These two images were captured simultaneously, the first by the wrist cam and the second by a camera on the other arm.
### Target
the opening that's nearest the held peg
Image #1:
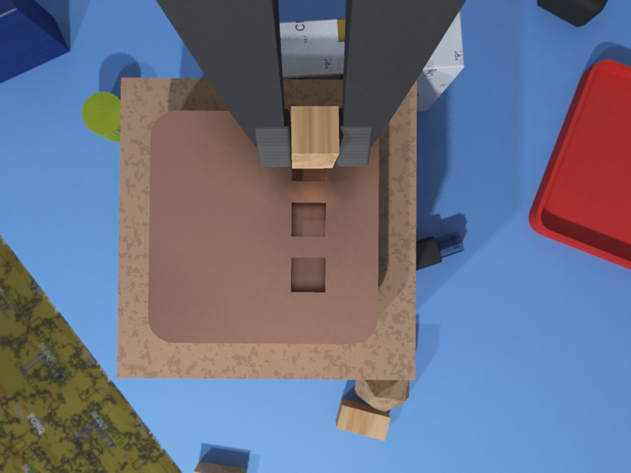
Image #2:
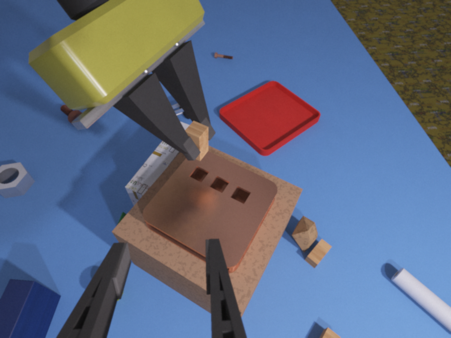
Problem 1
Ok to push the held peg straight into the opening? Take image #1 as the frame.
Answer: No. Shift the held peg 1.1 mm to the left and 0.6 mm toward the bottom of the picture. Then guide it straight in.

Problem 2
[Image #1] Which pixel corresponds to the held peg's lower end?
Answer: [311, 148]

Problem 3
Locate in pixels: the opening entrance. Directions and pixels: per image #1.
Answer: [309, 164]

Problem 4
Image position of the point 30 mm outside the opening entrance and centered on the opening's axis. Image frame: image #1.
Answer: [308, 150]

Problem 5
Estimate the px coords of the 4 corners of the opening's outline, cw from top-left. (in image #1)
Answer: [292, 146], [326, 147], [326, 181], [291, 181]

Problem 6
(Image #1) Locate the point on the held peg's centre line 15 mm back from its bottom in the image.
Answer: [313, 139]

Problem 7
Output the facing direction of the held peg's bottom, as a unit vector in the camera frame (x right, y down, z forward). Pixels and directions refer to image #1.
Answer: [-0.04, 0.01, 1.00]

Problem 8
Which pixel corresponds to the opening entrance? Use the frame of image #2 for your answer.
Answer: [199, 174]

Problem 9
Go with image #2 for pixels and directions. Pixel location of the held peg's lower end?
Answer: [197, 152]

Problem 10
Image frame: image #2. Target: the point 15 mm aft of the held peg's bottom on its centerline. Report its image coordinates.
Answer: [196, 140]

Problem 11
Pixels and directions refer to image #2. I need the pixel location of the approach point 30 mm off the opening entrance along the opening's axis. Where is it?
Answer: [197, 154]

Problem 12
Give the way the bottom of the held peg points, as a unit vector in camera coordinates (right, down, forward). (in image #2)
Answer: [-0.04, 0.61, 0.79]

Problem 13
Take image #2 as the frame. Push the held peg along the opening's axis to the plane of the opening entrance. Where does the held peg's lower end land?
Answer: [199, 172]

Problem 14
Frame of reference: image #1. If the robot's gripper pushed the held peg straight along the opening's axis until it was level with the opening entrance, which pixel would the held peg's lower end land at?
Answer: [312, 162]
